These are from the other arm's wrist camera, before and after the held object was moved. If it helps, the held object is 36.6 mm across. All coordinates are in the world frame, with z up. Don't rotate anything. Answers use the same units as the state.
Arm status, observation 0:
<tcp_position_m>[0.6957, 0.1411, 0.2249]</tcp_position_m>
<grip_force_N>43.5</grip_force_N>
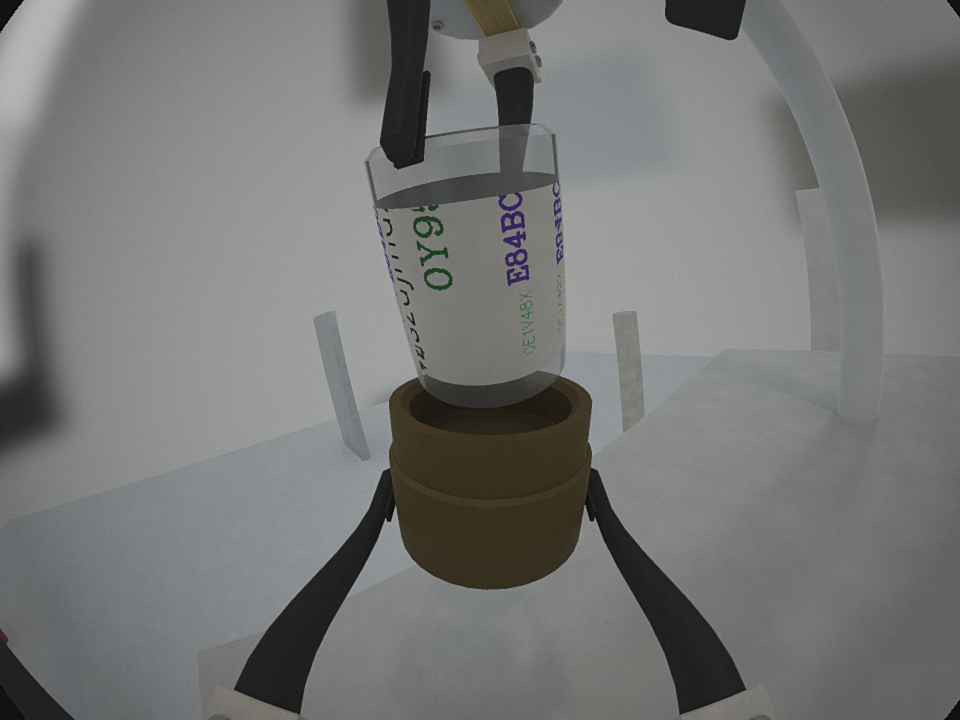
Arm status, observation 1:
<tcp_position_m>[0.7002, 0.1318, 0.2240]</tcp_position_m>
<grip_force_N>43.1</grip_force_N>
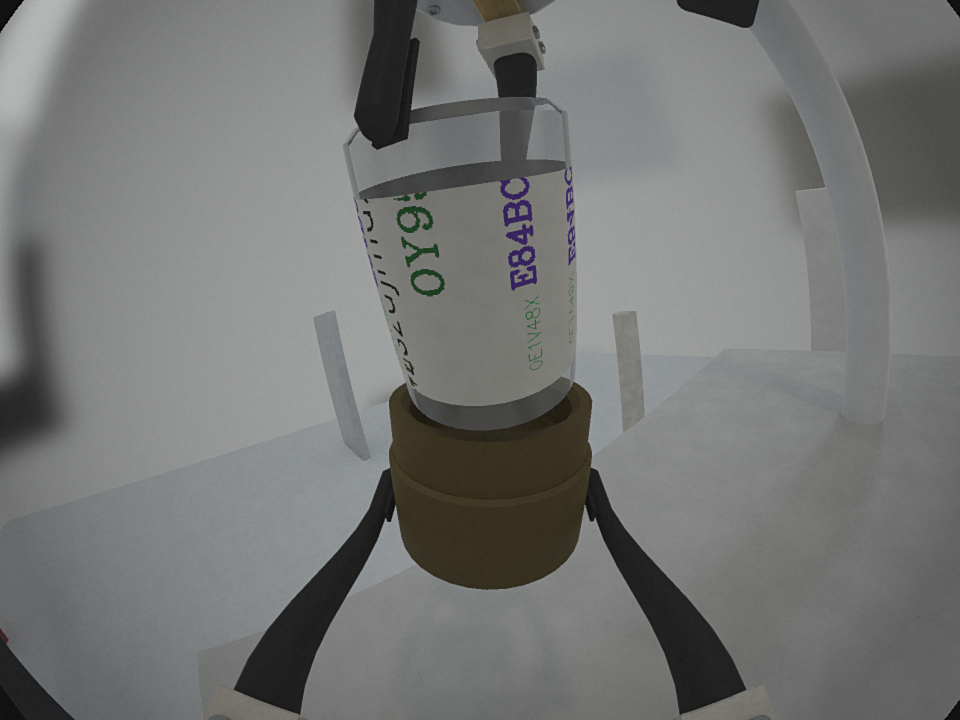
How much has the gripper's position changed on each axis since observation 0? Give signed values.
[0.0045, -0.0093, -0.0009]
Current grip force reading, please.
43.1 N
